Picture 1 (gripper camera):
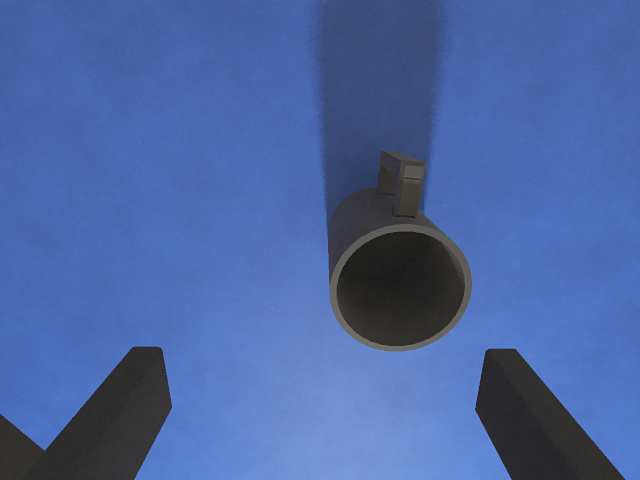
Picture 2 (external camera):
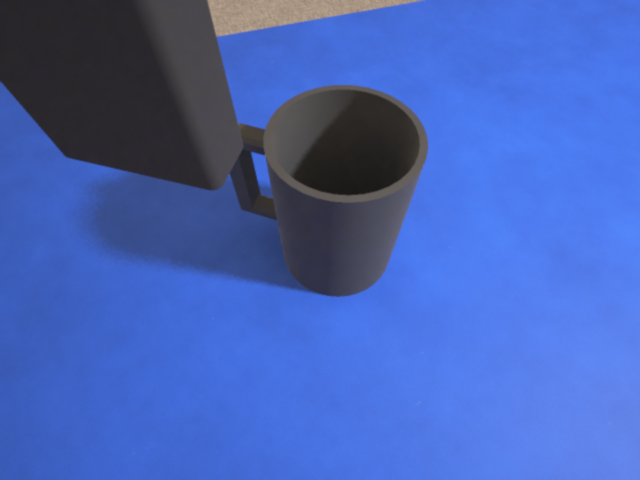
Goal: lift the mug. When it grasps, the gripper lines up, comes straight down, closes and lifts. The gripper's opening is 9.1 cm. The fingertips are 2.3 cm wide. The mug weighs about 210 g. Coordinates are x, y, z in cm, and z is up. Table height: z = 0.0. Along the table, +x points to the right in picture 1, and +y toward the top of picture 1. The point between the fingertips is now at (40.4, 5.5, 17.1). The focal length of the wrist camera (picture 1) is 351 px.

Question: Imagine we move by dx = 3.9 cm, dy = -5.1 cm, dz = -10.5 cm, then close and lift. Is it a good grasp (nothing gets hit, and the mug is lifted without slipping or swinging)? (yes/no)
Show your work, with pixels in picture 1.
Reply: Open fingertips: (312, 329) and (459, 330)
Their height above the table: 6.6 cm
Way in: clear.
The fingers overlap it by 3.0 cm from their tips.
They meet a corner or a slope.
That's too steep for friction to hold.
Answer: no

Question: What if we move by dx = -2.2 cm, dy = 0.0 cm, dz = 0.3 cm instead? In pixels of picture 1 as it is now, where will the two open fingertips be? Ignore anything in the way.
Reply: (87, 385) and (407, 388)

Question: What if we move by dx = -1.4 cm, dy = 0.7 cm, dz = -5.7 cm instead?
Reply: (187, 274) and (393, 275)

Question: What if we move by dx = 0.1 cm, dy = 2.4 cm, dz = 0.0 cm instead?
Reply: (158, 307) and (494, 309)

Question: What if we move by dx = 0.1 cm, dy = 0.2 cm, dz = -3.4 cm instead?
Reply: (208, 313) and (446, 314)

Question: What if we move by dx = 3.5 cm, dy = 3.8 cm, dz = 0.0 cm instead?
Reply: (282, 259) and (638, 260)

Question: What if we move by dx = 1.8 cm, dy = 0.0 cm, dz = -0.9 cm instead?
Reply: (236, 359) and (526, 361)

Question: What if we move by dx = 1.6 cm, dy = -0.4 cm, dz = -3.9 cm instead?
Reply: (250, 319) and (477, 320)

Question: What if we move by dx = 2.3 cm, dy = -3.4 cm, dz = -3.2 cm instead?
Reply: (267, 391) and (490, 393)
